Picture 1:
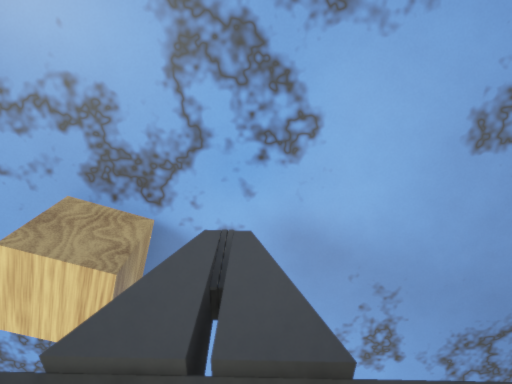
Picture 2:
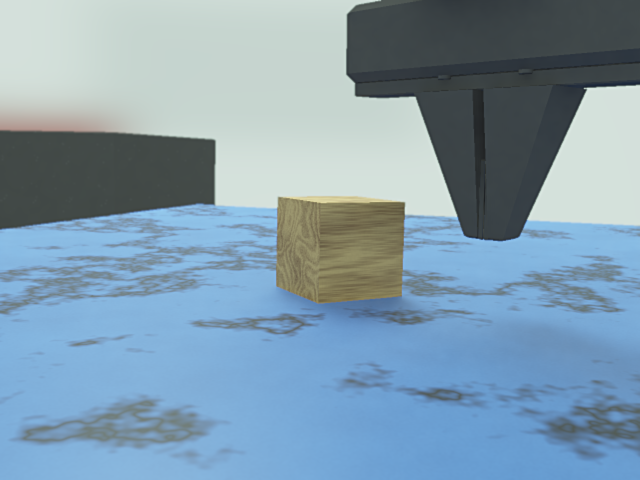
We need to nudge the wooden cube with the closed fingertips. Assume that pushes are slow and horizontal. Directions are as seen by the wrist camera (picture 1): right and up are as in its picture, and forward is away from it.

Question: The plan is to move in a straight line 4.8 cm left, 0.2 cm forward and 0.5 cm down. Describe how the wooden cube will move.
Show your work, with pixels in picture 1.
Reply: The push goes from (228, 243) to (103, 254).
In picture 1, it goes mostly left.
The center of mass is at (84, 268). Projected to the push's height, it's at (73, 281).
The push's line passes above the center of mass.
Pushing left, above the center of mass, turns it counterclockwise.
Answer: It slides, and turns counterclockwise by about 20° (seen from above).

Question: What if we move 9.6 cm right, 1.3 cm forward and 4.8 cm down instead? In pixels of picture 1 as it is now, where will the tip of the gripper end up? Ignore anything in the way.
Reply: (460, 352)

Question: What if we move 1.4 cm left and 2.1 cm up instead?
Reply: (191, 187)
